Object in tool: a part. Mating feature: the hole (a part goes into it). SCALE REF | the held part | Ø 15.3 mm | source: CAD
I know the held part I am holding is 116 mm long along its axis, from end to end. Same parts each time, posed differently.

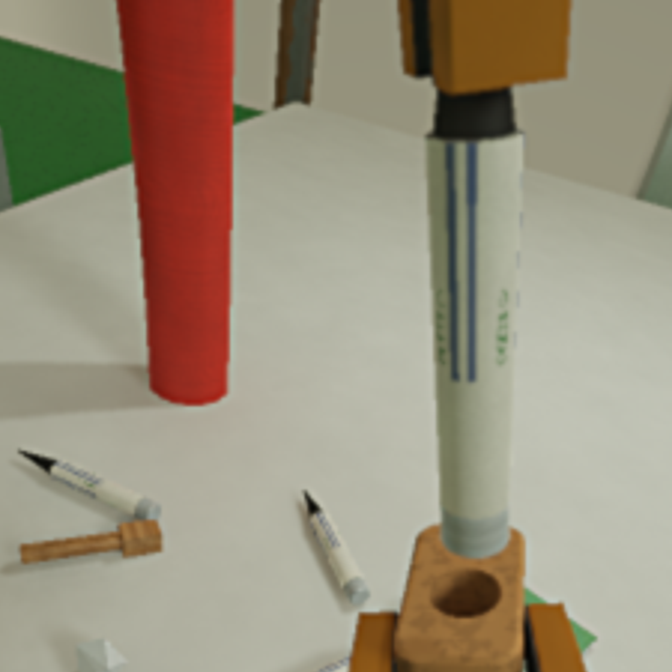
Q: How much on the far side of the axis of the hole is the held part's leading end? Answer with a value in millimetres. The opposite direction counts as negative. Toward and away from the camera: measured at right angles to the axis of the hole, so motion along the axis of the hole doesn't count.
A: 1.6
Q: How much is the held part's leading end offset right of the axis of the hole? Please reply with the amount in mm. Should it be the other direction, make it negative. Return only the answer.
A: 2.8
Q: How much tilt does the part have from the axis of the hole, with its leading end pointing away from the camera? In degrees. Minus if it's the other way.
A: 0

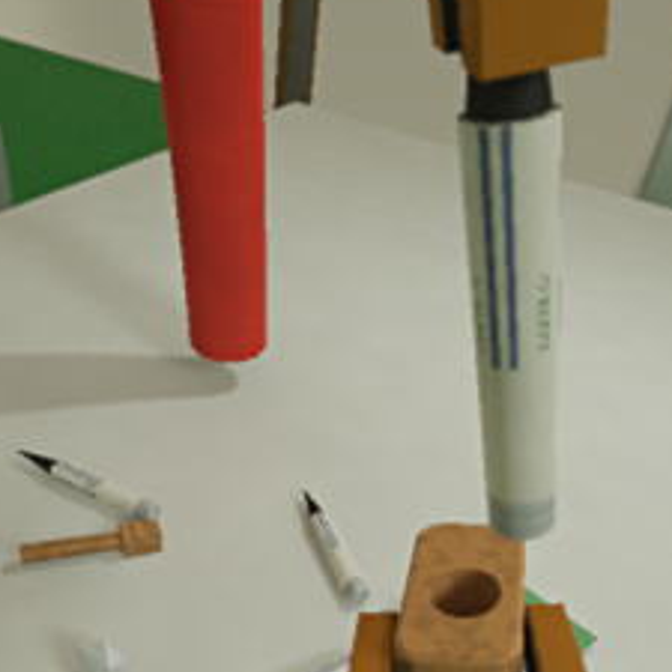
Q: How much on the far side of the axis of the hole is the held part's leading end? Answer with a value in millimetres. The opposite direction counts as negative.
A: 3.8
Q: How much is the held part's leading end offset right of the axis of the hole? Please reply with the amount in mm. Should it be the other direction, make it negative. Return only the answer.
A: 13.4
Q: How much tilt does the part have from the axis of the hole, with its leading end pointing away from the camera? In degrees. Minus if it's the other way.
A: 5

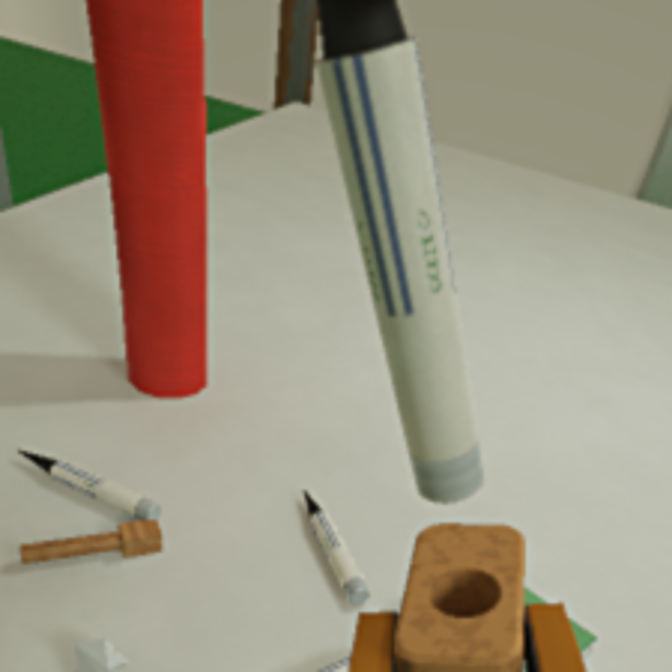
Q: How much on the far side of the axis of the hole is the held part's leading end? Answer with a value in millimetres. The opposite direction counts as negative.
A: 6.2
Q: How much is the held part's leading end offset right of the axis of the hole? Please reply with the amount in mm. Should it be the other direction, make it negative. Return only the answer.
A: -1.8
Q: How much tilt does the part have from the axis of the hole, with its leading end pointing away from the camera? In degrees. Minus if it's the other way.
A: 1

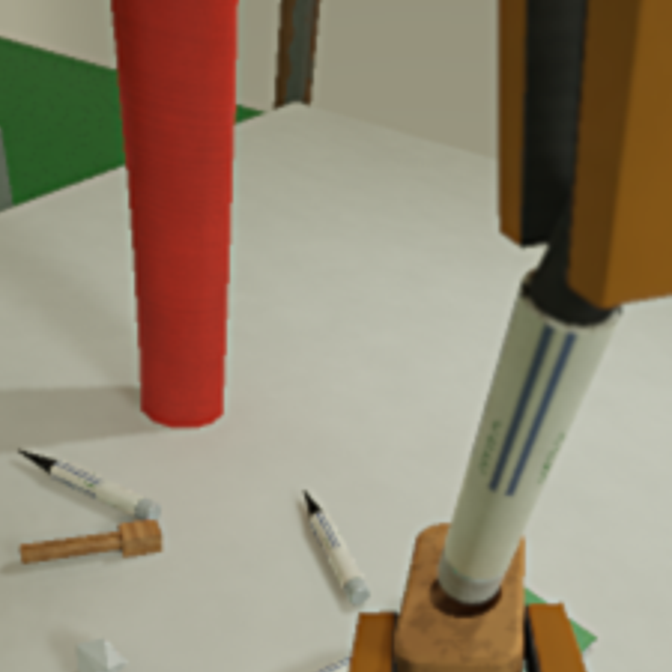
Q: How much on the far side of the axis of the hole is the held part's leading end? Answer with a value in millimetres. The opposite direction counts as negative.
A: 2.7
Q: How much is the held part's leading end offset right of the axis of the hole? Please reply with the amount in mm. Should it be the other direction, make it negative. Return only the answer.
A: 1.0
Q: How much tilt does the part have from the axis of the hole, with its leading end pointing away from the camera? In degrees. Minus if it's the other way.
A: 18

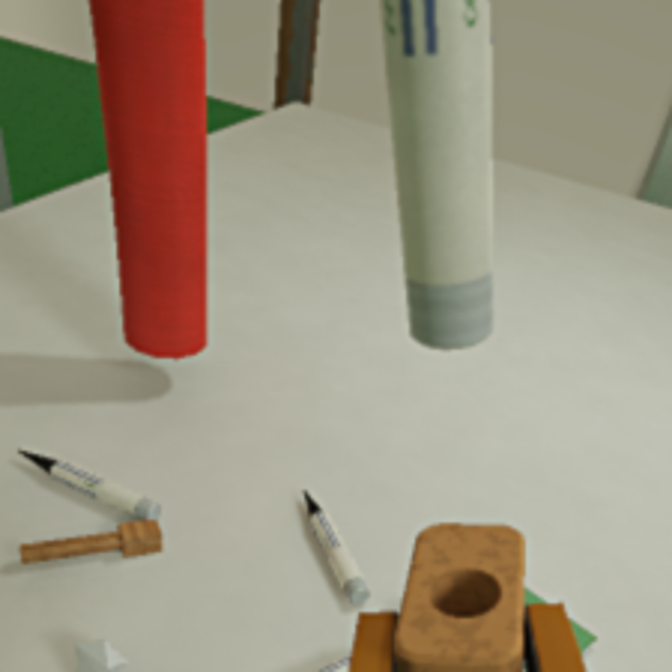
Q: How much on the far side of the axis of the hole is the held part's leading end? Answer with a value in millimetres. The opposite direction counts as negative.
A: 0.0
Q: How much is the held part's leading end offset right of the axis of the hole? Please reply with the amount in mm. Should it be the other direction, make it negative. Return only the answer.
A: 0.0
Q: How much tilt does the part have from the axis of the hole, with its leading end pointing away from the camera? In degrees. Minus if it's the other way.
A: 0

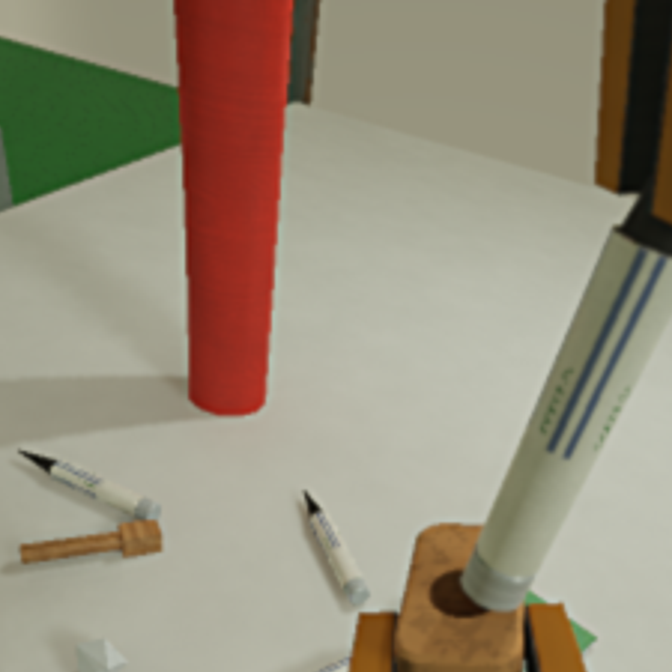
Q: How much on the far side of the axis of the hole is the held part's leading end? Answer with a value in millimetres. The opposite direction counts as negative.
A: -2.2
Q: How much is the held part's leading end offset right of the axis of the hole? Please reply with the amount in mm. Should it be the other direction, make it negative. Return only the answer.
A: 6.2
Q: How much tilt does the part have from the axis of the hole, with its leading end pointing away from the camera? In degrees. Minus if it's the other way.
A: 0

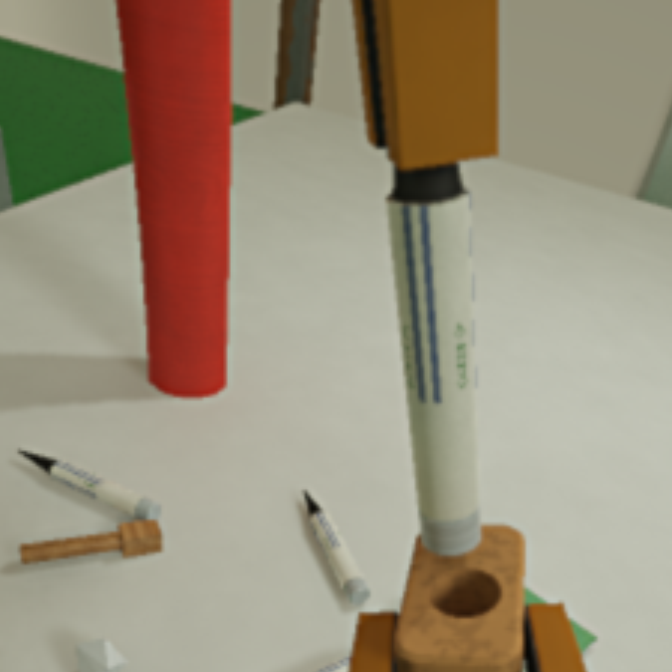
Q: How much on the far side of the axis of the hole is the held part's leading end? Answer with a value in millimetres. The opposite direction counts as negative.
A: 16.7
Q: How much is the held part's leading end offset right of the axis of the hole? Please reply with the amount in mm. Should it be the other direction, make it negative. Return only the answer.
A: -2.7
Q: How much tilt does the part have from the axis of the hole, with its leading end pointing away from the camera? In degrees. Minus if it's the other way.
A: 1

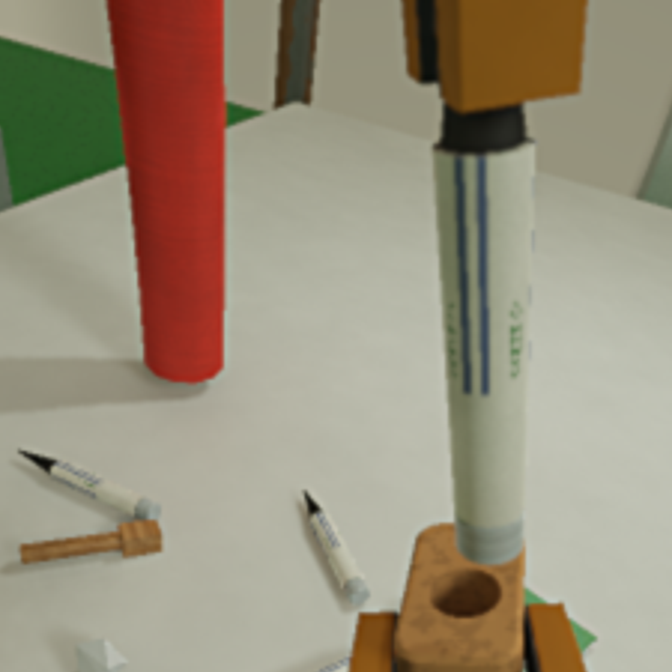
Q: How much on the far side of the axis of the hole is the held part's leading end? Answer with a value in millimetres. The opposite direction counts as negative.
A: 0.0
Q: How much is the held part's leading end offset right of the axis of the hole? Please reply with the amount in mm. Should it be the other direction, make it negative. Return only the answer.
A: 6.1
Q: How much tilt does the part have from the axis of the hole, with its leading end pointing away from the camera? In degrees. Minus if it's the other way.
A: 3
